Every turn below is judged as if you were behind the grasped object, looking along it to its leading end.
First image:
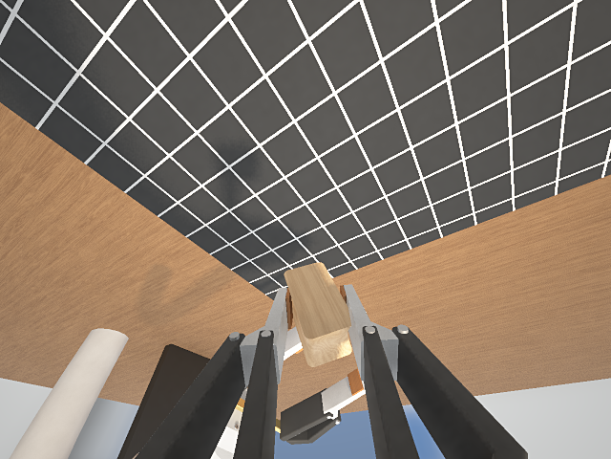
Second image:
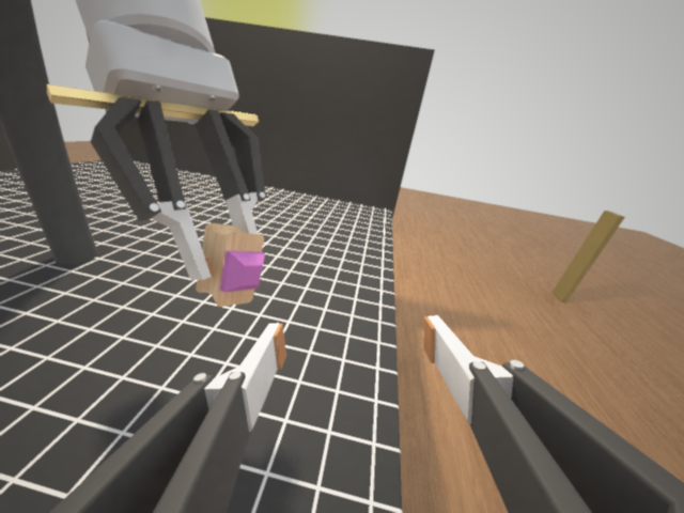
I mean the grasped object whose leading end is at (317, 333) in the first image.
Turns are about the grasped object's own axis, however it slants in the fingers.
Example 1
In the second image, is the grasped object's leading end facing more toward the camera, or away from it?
Toward

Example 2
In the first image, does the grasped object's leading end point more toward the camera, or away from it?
Away

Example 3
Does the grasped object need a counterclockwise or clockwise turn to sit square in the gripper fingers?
Clockwise

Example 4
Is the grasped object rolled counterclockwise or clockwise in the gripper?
Counterclockwise
